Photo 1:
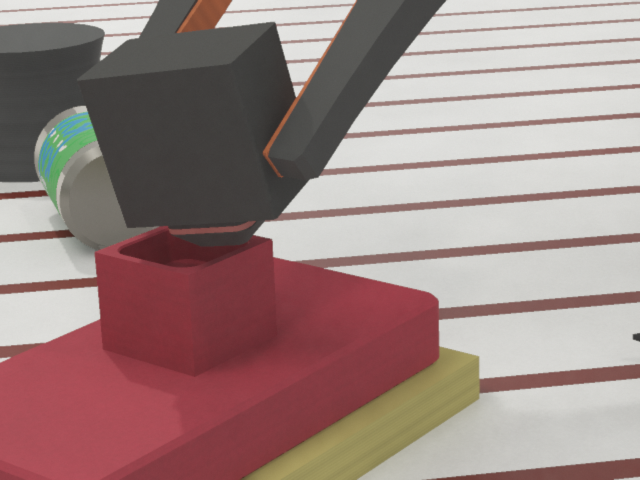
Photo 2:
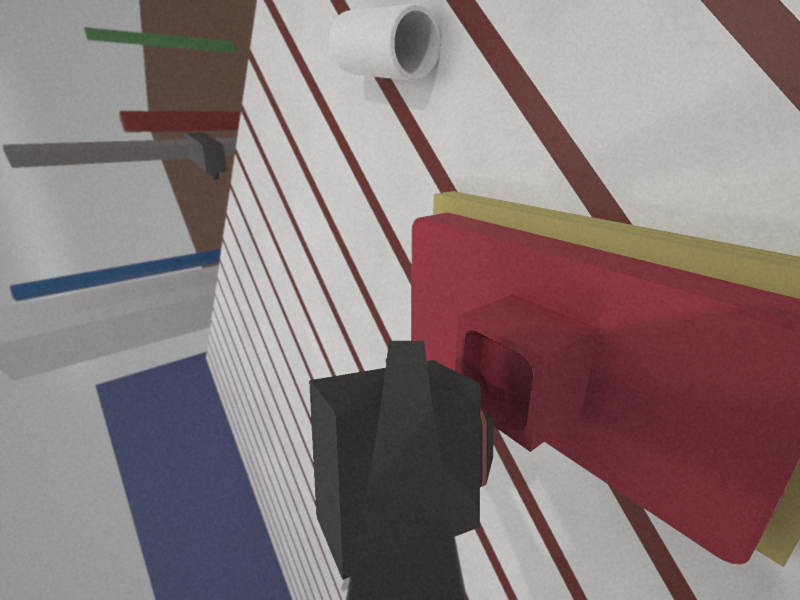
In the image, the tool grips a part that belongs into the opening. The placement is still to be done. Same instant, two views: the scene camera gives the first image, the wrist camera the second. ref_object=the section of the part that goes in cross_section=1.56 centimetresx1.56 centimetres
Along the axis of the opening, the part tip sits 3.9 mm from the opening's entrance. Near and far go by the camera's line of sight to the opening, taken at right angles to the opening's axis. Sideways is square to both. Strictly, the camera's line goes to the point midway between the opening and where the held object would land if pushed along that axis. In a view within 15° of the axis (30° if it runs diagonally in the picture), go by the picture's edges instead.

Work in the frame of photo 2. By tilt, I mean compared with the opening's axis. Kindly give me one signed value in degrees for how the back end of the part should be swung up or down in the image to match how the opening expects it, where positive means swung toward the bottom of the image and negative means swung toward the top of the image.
+13.4°
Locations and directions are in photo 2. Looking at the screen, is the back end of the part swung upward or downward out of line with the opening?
upward
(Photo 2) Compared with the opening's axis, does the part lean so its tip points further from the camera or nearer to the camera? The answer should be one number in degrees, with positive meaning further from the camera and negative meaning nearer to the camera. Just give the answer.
-3.4
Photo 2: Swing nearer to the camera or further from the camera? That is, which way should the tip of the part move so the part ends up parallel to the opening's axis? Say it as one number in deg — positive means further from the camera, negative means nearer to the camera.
3.4
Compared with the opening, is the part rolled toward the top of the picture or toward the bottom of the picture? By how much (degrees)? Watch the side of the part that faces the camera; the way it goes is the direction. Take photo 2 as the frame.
14.2° up
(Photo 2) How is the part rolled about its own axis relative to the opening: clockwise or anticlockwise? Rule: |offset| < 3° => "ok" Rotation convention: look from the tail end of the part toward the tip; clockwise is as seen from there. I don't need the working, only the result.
Anticlockwise
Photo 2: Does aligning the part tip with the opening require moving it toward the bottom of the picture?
No
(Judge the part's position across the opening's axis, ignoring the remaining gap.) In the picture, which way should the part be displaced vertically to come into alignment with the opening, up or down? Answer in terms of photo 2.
Up
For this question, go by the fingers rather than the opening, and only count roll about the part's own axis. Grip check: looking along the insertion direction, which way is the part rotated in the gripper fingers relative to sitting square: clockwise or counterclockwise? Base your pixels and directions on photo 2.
Counterclockwise
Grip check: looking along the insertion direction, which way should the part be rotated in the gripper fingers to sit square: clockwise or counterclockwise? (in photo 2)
Clockwise
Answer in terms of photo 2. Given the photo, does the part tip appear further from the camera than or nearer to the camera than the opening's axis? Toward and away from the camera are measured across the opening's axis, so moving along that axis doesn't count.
Further
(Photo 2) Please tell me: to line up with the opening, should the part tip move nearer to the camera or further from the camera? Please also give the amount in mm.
7 mm nearer
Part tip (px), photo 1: x=232, y=232
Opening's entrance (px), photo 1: x=184, y=245
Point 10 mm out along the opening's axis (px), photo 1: x=180, y=189
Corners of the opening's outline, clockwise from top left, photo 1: x=110, y=250, x=180, y=223, x=256, y=240, x=187, y=269
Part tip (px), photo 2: x=479, y=431
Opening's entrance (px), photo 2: x=492, y=380
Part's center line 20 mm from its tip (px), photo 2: x=392, y=454
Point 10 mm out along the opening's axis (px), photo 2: x=457, y=399
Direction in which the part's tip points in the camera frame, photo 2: [0.90, -0.08, 0.43]
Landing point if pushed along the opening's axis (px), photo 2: x=492, y=423
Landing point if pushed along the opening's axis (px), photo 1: x=233, y=254
